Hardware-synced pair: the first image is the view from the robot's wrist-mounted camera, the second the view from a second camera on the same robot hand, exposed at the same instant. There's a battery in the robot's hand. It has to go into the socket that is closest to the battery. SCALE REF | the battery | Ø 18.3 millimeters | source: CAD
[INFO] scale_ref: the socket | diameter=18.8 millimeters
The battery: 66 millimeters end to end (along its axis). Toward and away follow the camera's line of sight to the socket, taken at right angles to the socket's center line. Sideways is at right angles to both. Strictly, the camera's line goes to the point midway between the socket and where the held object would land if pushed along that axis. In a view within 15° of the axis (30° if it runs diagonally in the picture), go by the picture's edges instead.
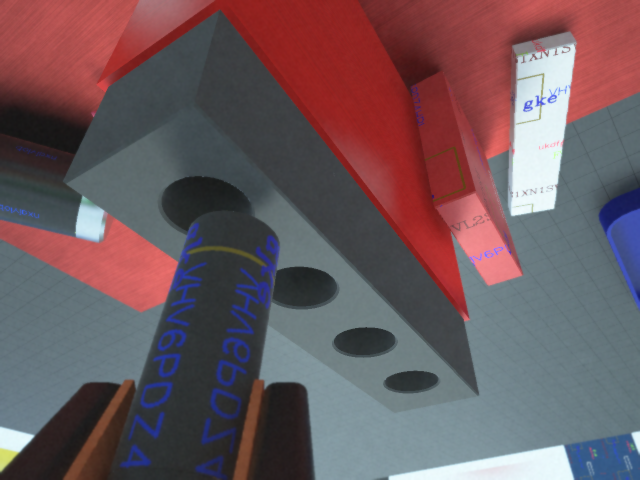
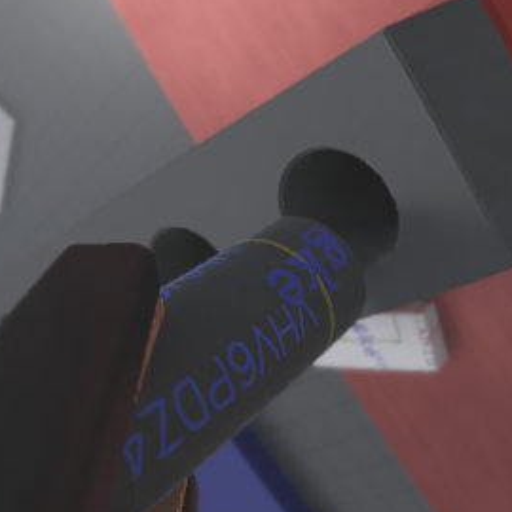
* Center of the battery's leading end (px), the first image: (235, 240)
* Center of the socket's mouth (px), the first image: (206, 210)
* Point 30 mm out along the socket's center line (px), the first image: (180, 341)
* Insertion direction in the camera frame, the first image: [0.00, -0.78, 0.63]
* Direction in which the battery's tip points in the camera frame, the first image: [0.07, -0.76, 0.64]
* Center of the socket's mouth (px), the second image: (337, 213)
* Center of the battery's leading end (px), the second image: (307, 277)
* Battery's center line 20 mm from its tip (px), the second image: (220, 343)
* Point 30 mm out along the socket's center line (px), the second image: (202, 316)
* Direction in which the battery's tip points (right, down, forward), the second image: [0.50, -0.25, 0.83]
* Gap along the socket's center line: 8 mm
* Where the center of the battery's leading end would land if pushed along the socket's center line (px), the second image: (335, 254)
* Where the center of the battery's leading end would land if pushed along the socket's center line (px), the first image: (239, 212)
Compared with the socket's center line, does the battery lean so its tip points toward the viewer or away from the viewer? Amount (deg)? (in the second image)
Away, 3.6°
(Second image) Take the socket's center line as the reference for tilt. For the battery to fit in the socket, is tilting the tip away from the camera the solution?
No
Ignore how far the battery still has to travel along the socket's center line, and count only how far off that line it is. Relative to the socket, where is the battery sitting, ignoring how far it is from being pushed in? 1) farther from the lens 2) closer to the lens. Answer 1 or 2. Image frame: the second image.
1
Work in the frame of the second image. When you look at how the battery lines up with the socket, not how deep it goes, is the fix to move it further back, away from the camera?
No
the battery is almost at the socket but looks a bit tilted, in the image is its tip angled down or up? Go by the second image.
its tip is angled down.
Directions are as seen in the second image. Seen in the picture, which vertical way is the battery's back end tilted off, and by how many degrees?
Up, 1.9°
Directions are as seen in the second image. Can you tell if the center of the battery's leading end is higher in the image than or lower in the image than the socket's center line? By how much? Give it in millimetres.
Lower, 4 mm
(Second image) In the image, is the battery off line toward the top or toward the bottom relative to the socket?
Toward the bottom
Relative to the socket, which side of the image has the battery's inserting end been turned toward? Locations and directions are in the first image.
Right
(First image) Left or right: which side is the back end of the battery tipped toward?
Left
